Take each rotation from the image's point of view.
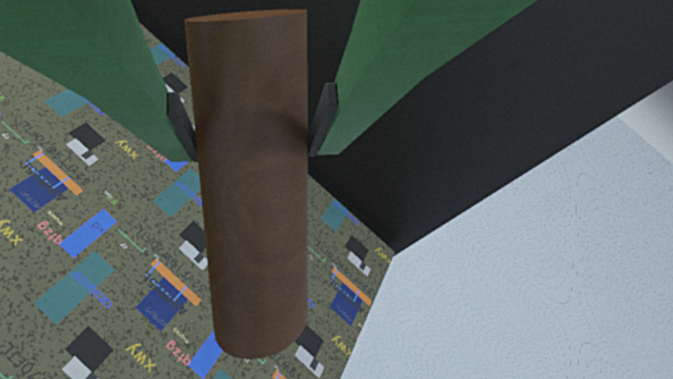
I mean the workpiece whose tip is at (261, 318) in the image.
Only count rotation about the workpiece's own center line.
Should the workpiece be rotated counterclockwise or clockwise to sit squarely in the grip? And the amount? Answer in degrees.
Counterclockwise, 26°
